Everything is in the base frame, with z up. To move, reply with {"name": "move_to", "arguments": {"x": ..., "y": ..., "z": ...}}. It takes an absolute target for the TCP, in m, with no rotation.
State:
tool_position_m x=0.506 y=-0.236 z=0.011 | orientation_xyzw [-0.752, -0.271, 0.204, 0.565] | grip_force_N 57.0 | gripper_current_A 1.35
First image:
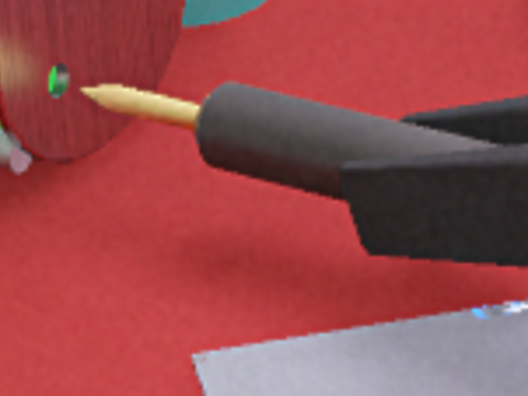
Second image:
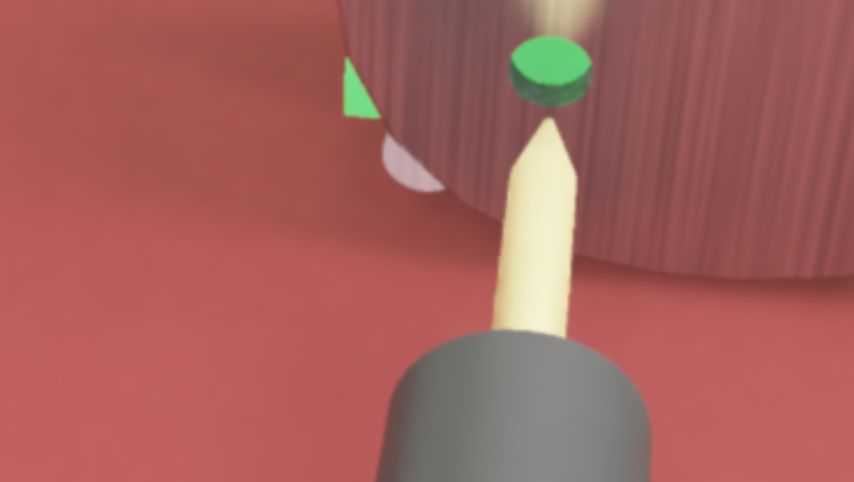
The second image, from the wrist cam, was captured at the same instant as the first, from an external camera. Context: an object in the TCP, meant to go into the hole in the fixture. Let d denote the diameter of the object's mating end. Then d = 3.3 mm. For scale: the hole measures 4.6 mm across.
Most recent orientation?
[-0.752, -0.271, 0.204, 0.565]
